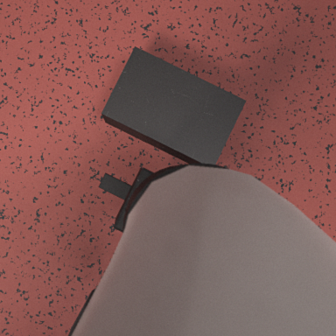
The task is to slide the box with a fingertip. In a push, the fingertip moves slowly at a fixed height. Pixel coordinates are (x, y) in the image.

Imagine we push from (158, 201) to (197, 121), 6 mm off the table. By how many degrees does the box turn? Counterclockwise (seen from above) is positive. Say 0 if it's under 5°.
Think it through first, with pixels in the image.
In the image, it goes mostly up.
The center of mass is at (169, 112). Projected to the push's height, it's at (167, 116).
The push's line passes right of the center of mass.
Pushing up, right of the center of mass, turns it counterclockwise.
Answer: 30
